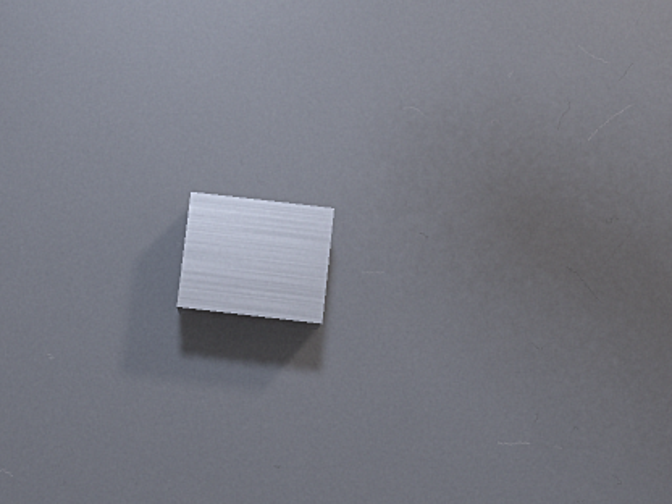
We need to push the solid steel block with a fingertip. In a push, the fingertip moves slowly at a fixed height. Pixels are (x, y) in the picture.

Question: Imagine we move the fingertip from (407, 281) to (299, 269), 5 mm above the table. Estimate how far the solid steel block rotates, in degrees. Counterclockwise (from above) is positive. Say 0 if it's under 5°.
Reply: 0
